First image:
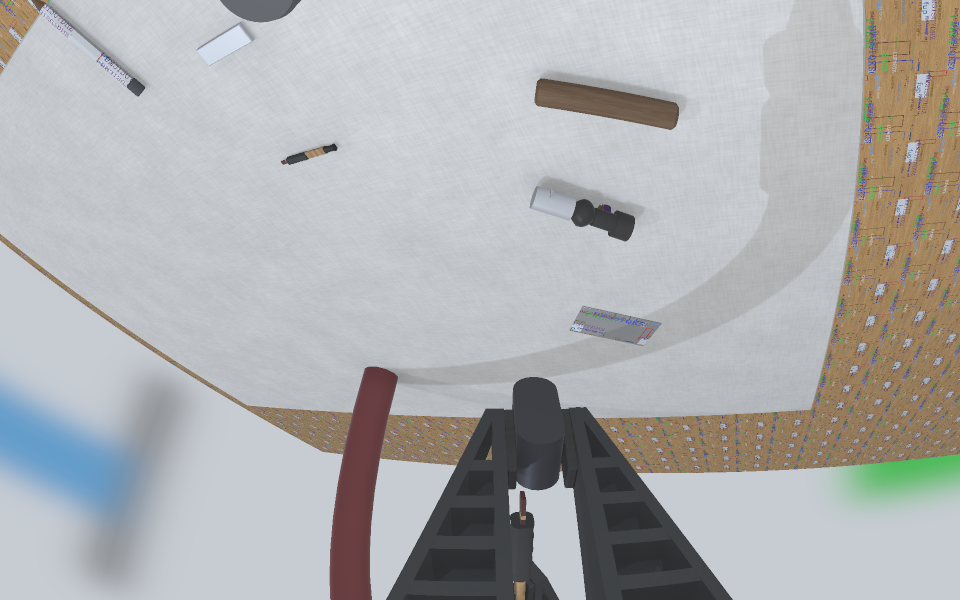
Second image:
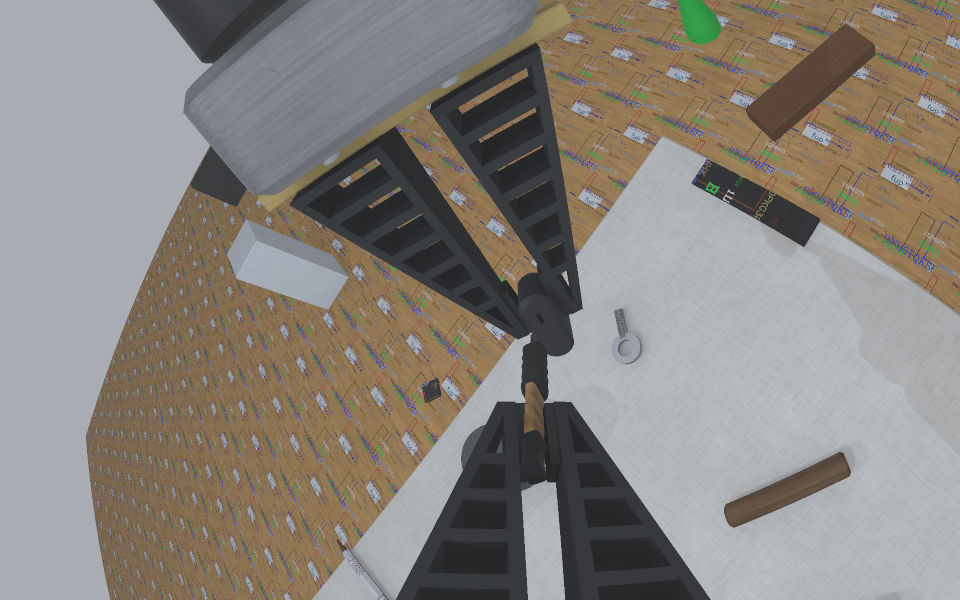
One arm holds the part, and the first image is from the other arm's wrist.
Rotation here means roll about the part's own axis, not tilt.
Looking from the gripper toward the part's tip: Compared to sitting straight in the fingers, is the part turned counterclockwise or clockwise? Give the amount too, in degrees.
Counterclockwise, 28°
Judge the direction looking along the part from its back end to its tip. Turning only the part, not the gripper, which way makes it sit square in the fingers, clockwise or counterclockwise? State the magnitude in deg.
Clockwise, 28°
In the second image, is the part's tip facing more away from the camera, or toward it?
Away
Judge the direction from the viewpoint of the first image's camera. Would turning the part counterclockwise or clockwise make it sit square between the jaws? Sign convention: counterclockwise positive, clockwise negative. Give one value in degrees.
28
